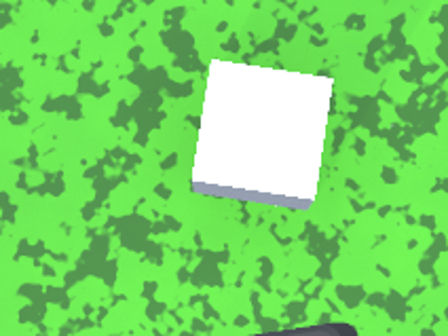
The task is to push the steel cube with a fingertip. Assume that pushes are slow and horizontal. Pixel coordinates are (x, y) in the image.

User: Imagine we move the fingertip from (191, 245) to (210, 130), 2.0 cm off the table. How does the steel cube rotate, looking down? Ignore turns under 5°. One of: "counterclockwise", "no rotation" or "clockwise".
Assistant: clockwise
